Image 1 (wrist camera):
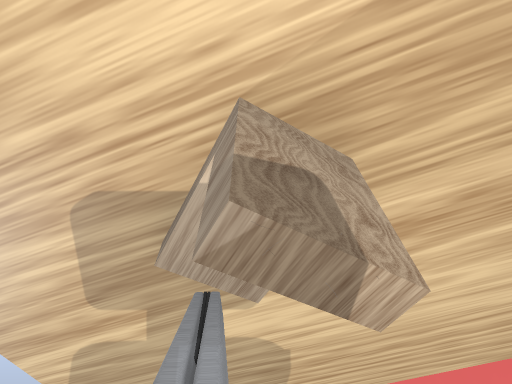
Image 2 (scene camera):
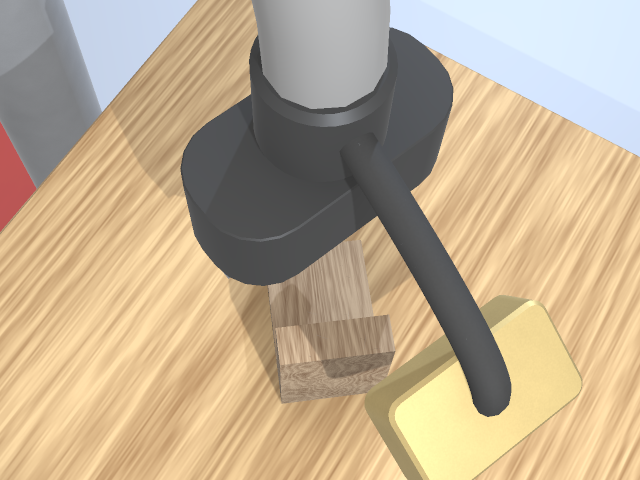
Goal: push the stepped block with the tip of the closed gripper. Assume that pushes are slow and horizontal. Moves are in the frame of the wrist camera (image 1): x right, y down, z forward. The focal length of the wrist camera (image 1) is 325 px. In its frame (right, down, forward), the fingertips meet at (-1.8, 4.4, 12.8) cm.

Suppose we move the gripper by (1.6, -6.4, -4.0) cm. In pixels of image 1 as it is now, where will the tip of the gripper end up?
(246, 118)

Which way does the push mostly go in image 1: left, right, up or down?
up

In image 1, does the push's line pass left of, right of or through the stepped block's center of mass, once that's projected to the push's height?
Left of it

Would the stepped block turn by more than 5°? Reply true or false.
true

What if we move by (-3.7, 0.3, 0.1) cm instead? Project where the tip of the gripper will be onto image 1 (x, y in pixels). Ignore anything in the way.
(117, 310)

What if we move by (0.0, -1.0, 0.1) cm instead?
(209, 277)

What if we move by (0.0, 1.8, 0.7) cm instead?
(211, 341)

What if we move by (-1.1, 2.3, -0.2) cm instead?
(180, 364)

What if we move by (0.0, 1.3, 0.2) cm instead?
(210, 334)

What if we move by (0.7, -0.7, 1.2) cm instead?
(230, 279)

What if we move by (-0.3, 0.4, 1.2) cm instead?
(206, 302)
